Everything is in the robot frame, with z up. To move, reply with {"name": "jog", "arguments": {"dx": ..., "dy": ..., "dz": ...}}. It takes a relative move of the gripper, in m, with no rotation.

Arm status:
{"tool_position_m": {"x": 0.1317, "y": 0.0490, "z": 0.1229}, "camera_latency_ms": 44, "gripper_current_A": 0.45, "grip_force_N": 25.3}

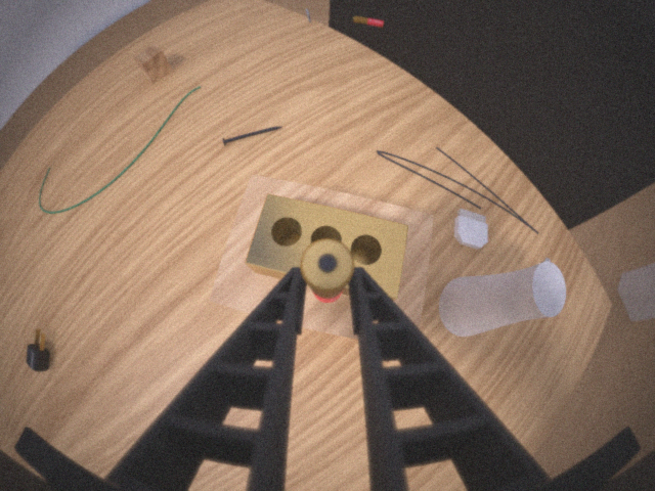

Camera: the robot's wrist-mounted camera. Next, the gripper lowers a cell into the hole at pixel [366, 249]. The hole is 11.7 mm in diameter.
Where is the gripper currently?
{"x": 0.1317, "y": 0.0490, "z": 0.1229}
